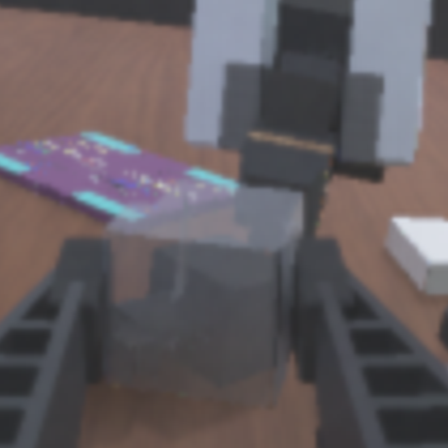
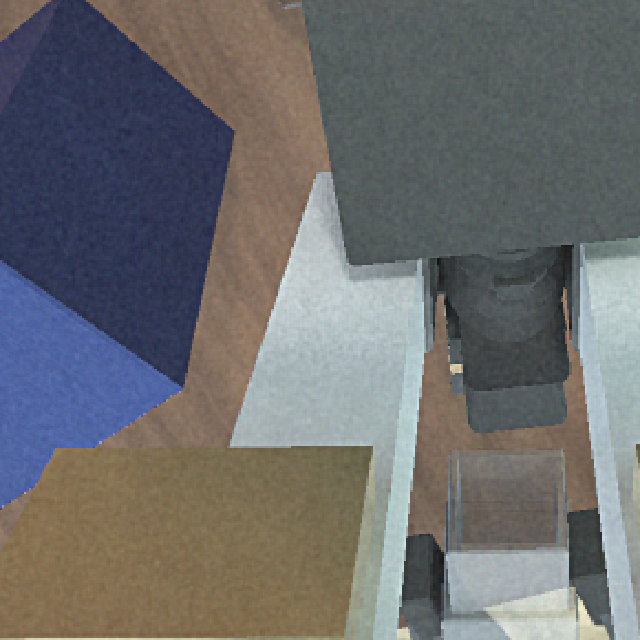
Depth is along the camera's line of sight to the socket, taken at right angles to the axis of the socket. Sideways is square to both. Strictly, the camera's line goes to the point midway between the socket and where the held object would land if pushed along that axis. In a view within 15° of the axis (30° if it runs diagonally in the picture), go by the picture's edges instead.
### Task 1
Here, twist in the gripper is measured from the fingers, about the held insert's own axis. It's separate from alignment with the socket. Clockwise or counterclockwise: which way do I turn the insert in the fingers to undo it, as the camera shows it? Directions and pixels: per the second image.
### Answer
clockwise
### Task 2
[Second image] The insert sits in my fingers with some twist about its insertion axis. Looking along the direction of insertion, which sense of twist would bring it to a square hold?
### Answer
Clockwise
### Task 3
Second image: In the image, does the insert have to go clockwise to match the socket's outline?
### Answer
Yes.
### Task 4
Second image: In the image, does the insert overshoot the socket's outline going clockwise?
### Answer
No.
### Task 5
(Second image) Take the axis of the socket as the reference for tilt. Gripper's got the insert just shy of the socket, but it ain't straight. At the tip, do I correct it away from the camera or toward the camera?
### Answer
Toward
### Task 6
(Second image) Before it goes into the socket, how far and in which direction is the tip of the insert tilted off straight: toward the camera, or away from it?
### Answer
11° away from the camera
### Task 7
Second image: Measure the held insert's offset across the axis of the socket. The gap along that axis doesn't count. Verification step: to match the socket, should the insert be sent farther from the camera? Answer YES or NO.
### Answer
NO
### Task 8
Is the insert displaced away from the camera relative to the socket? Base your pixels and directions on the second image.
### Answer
Yes
